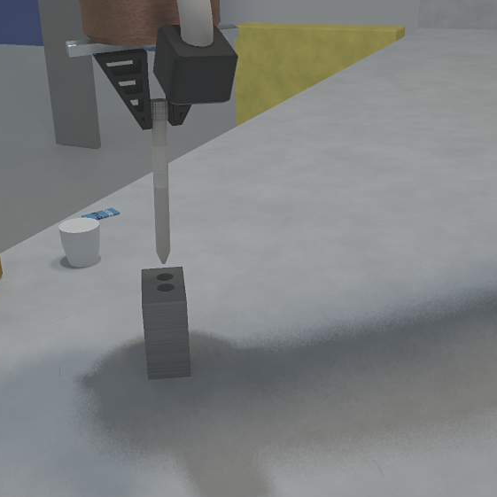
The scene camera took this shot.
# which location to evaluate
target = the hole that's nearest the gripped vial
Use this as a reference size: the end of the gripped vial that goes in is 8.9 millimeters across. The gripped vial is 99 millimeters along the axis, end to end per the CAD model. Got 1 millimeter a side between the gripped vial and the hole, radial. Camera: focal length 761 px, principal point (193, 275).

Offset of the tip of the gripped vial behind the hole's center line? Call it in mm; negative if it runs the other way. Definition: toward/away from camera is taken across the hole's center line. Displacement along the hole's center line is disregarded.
0.2
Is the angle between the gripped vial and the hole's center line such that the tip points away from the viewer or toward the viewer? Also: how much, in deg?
Toward, 3°
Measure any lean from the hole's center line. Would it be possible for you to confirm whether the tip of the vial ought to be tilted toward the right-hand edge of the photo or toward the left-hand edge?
It ought to be tilted toward the right-hand edge.
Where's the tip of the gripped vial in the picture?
(163, 263)
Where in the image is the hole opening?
(164, 276)
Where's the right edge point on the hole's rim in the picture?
(173, 276)
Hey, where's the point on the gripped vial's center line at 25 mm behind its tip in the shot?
(162, 224)
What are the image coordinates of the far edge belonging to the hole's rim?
(164, 273)
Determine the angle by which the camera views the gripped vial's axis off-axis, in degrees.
68°
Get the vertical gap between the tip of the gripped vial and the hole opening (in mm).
9.1 mm
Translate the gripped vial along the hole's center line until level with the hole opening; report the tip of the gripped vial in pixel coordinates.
(164, 276)
